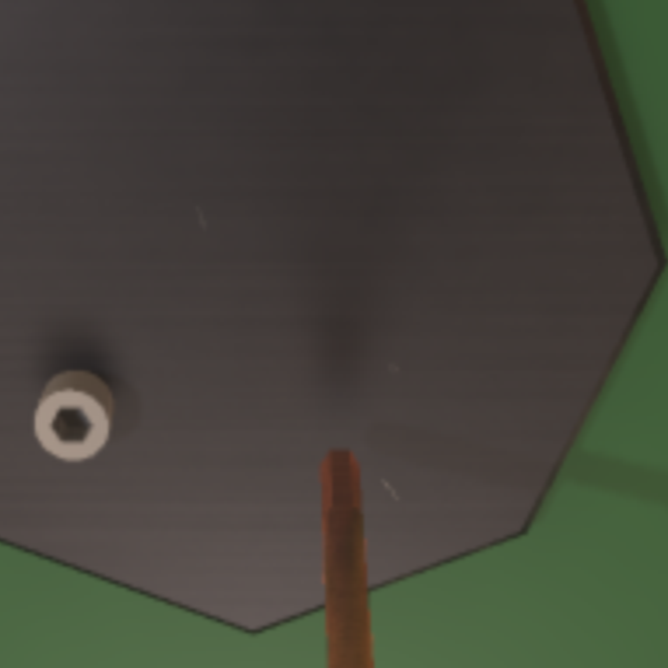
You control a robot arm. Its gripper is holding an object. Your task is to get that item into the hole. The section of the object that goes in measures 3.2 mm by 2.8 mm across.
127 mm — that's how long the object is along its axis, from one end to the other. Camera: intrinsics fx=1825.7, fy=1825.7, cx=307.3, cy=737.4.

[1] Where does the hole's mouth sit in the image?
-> (71, 425)
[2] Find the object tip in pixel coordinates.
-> (339, 463)
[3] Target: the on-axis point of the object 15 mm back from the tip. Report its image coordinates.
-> (344, 554)
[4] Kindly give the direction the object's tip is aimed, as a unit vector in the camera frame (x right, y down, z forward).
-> [-0.01, -0.58, 0.82]
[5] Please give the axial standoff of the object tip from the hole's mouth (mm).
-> 2.2
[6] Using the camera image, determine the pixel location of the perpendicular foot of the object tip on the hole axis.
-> (68, 435)
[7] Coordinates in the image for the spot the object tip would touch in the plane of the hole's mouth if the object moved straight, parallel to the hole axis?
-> (339, 453)
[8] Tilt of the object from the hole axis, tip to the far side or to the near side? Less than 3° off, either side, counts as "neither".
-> near side
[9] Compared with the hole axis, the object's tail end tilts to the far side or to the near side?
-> far side
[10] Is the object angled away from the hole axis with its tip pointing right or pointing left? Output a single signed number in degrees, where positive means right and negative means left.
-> -1
